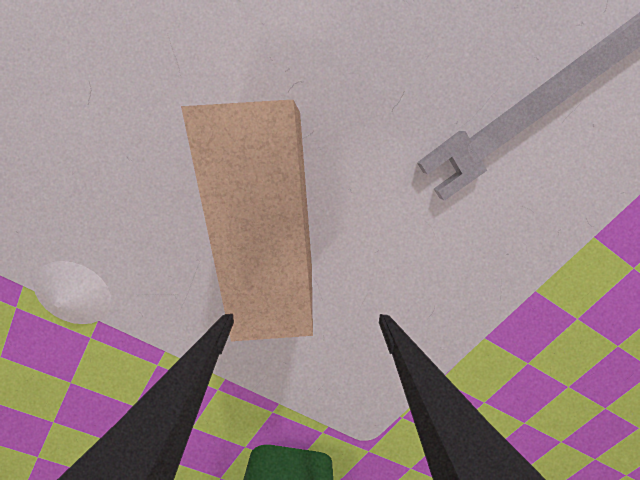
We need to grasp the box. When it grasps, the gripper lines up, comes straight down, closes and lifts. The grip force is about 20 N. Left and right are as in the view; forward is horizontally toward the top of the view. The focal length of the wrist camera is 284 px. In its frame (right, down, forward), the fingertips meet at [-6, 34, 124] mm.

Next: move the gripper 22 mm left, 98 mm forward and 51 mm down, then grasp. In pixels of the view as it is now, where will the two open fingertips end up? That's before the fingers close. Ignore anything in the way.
[190, 78] and [324, 83]

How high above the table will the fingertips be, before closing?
47 mm

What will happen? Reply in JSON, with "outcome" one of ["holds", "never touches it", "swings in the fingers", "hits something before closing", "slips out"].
{"outcome": "never touches it"}

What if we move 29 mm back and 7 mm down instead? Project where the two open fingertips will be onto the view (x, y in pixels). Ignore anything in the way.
[243, 358] and [371, 358]

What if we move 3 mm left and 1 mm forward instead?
[227, 315] and [373, 316]
